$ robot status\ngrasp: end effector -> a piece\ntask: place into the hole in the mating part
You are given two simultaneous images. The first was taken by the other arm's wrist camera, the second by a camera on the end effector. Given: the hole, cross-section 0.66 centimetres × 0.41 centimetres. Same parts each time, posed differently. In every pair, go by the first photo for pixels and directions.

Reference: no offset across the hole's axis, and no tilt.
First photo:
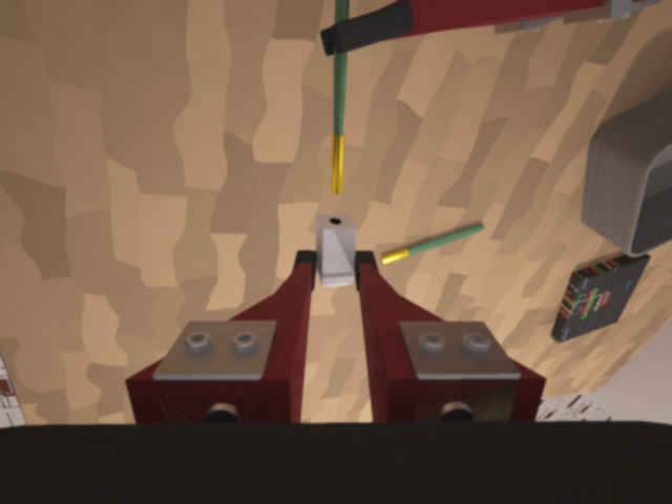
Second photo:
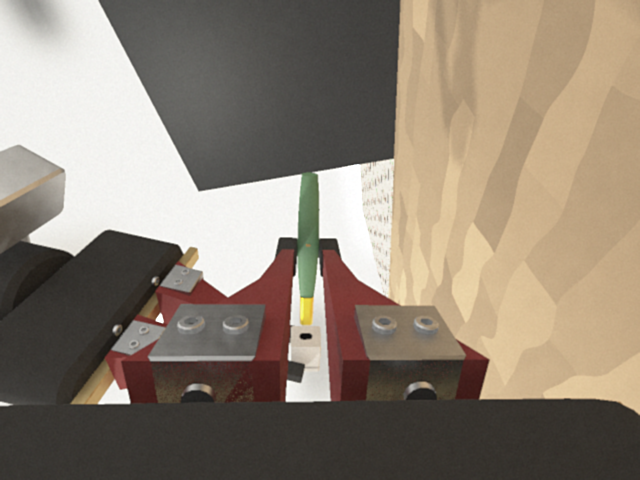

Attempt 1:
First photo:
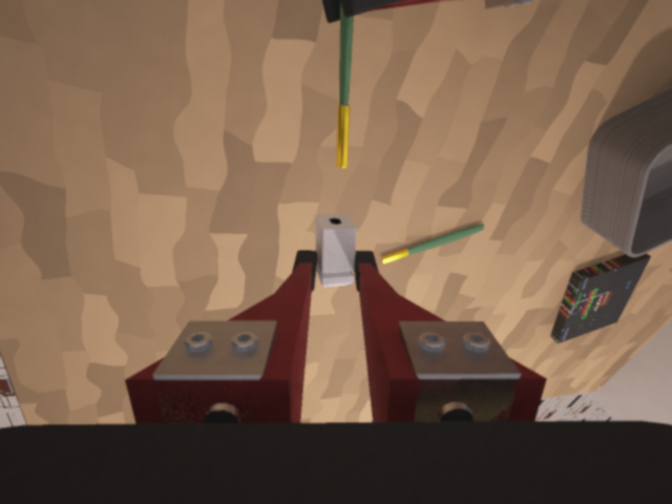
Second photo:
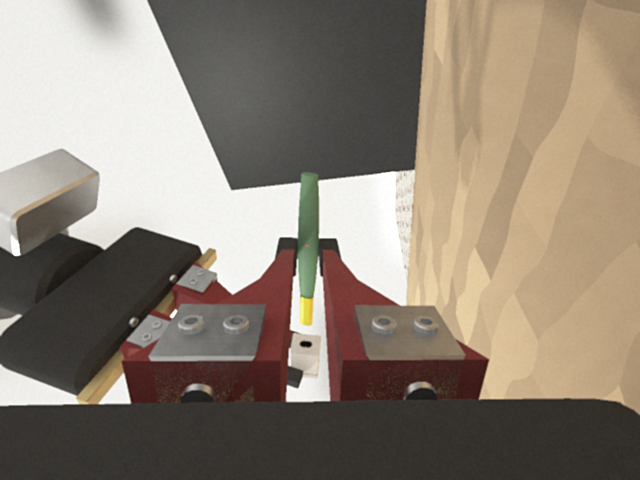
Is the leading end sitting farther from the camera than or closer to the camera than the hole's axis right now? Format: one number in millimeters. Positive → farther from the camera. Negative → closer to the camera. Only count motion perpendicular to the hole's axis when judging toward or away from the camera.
0

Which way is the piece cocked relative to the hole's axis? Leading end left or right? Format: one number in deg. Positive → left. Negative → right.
0

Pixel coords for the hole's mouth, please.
(335, 221)

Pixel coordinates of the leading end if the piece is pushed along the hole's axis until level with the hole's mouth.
(339, 220)

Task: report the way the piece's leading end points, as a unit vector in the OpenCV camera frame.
[-0.04, 0.89, 0.45]

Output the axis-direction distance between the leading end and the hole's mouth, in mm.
20

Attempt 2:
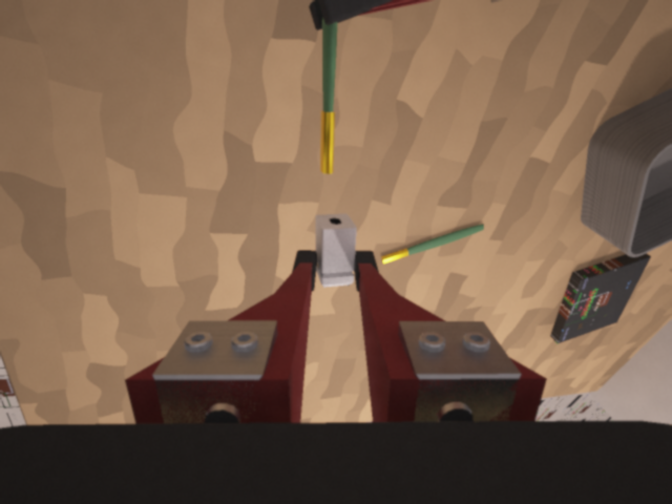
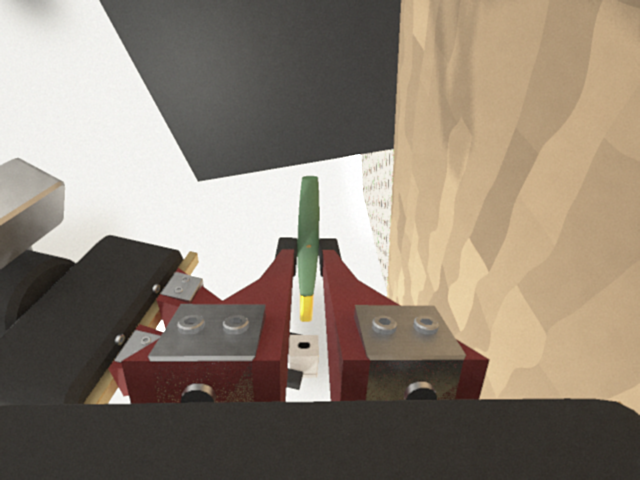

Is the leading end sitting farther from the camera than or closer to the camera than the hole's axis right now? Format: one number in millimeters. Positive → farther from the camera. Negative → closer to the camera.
0

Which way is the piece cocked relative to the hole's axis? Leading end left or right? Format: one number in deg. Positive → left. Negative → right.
0

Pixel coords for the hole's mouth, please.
(335, 221)

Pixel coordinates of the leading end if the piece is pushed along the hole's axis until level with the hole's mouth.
(325, 220)

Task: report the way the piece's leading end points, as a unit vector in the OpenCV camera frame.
[-0.04, 0.89, 0.45]

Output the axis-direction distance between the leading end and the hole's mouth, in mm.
18

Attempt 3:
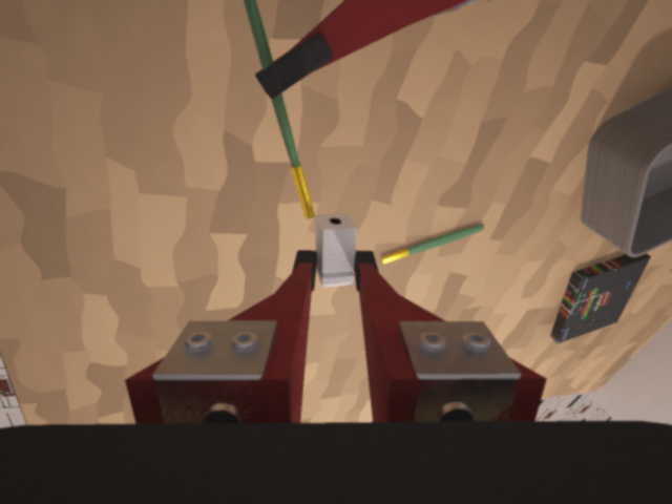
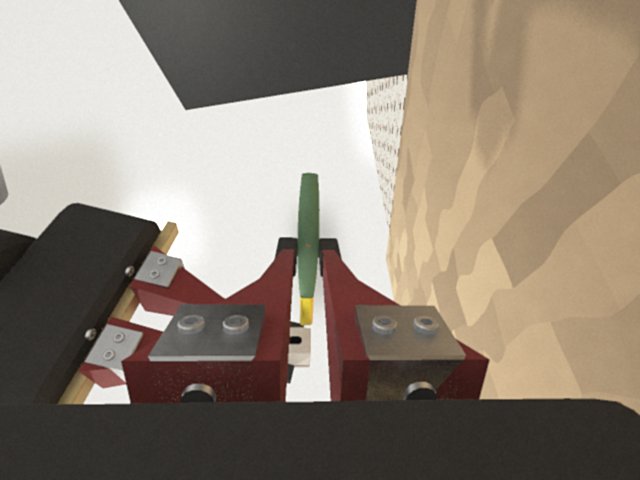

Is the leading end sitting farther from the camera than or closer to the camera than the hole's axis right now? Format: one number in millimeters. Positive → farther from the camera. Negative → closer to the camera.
3

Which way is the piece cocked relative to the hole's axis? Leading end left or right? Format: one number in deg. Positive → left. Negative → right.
-14

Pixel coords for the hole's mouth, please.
(335, 221)

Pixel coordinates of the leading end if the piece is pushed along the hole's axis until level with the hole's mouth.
(309, 217)

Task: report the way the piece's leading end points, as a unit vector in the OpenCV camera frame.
[0.21, 0.84, 0.49]

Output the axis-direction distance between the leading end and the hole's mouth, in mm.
1
